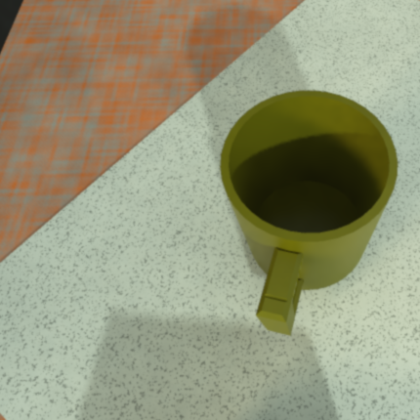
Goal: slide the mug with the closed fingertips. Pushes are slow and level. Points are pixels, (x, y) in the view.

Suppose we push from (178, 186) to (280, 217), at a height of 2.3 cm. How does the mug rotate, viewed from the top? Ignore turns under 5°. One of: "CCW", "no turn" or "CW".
no turn
